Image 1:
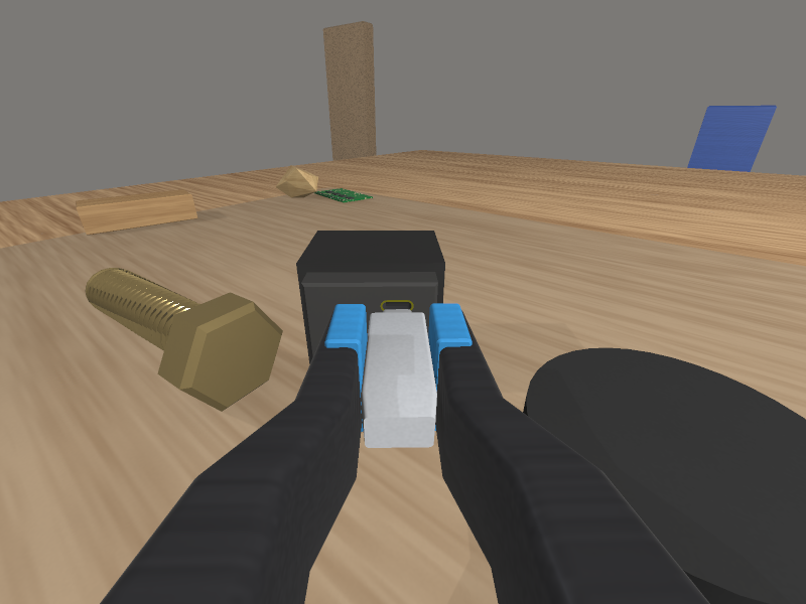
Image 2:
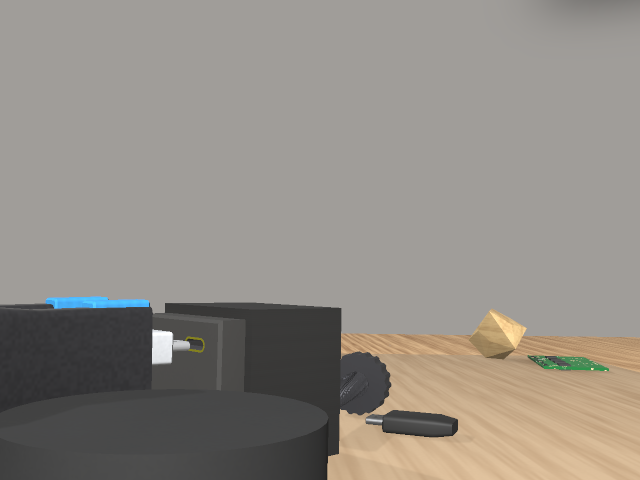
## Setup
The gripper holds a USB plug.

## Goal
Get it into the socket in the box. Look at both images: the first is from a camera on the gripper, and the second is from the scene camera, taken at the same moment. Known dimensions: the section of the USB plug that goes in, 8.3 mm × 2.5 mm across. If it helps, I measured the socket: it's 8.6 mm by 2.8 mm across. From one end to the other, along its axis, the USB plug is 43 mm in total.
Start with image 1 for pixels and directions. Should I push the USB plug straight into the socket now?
Yes. It's lined up and straight, so push it straight in.
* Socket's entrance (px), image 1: (397, 306)
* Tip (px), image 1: (397, 312)
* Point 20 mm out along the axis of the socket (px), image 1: (397, 345)
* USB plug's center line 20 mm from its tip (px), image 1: (397, 354)
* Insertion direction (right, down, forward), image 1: [-0.02, -0.44, 0.90]
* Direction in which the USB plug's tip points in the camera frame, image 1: [-0.02, -0.43, 0.90]
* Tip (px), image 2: (182, 345)
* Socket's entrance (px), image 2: (194, 344)
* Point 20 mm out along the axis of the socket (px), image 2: (128, 348)
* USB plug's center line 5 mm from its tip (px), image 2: (166, 345)
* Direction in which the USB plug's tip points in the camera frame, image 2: [0.73, 0.06, 0.68]
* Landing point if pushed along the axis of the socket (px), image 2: (194, 344)
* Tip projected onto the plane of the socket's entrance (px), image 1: (397, 306)
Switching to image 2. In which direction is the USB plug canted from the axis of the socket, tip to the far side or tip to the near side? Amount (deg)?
0°
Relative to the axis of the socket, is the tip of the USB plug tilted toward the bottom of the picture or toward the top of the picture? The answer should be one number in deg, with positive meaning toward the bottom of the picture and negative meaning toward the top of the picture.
1
